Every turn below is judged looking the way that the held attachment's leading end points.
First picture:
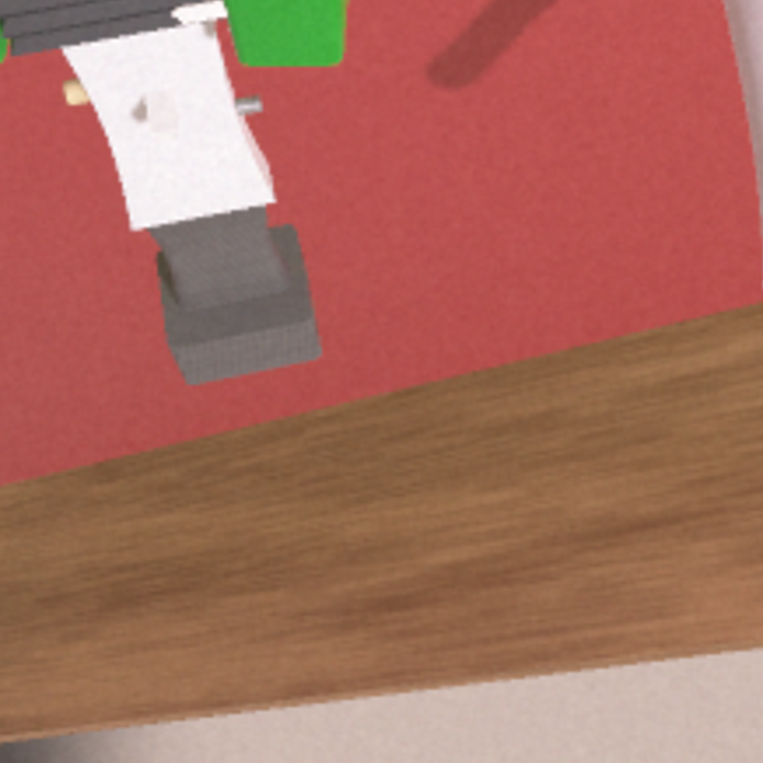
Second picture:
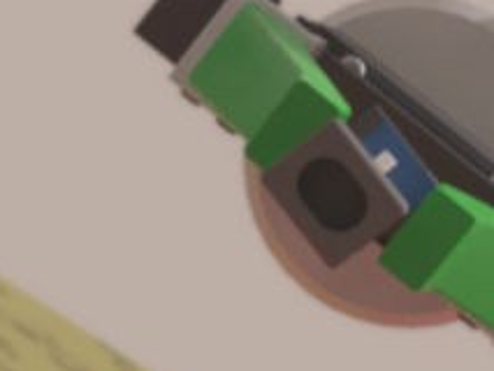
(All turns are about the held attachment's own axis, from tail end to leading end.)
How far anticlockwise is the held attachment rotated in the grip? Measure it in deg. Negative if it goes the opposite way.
13
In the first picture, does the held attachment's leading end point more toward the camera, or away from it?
Away
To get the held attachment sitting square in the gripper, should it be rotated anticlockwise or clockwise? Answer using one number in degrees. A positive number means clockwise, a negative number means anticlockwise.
13
